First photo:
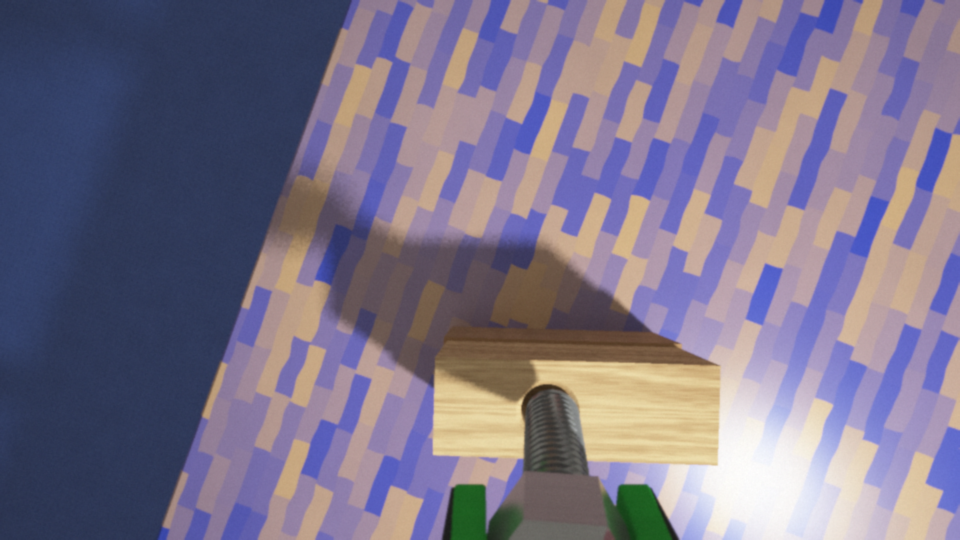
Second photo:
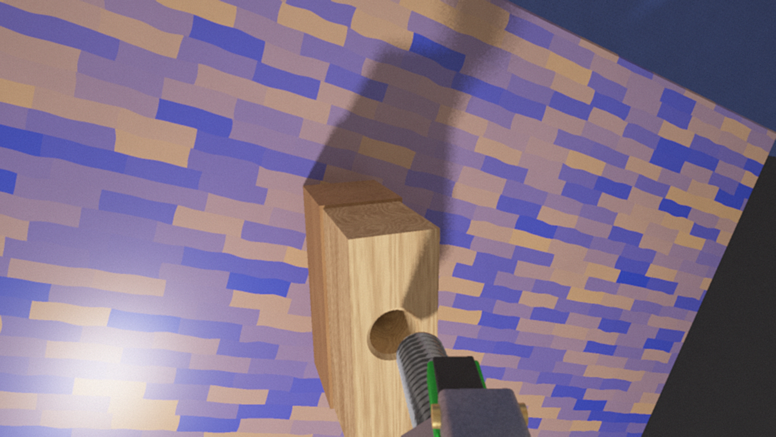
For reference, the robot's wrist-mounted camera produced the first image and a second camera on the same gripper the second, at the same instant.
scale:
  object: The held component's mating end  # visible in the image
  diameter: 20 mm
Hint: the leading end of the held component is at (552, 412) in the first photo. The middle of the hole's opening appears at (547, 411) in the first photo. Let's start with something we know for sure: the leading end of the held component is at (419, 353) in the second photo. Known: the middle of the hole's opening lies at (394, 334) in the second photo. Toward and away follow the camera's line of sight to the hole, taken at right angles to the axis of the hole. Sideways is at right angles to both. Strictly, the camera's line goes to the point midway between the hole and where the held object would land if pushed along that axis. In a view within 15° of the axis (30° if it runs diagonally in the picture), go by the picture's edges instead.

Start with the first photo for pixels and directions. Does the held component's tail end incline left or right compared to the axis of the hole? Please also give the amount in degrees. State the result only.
8 degrees left

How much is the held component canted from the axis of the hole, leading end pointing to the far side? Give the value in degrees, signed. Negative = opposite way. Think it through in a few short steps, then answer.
If it were straight, the held component would be seen about 17° from end-on
It's seen about 29° from end-on
Its tail end leans 29 - 17 = 12° to the far side, so its leading end points to the near side
Answer: -12

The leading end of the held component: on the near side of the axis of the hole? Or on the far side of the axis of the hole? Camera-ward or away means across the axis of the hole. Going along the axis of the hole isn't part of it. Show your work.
The first photo: leading end at (552, 412), hole at (547, 411)
The second photo: leading end at (419, 353), hole at (394, 334)
Let g be the gap along the axis, d the offset away from the first photo's camera, and s the offset to the right in the first photo
s ≈ 1.4 mm
In the first photo it looks 0.9 mm out along the axis: 0.28 g + 0.96 d - 0.01 s = 0.9
In the second photo it looks 11.8 mm out along the axis: 0.59 g - 0.13 d + 0.8 s = 11.8
Solving: g = 17.2 mm, d = -4.1 mm
Answer: near side
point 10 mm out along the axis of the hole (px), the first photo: (550, 419)
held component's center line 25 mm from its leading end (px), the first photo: (554, 451)
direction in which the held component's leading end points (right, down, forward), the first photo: [0.11, -0.23, 0.97]
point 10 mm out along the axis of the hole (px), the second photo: (403, 346)
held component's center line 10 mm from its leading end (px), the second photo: (424, 366)
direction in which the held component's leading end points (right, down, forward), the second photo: [-0.11, -0.22, 0.97]
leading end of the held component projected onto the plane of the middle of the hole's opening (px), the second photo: (404, 332)
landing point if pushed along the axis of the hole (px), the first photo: (547, 400)
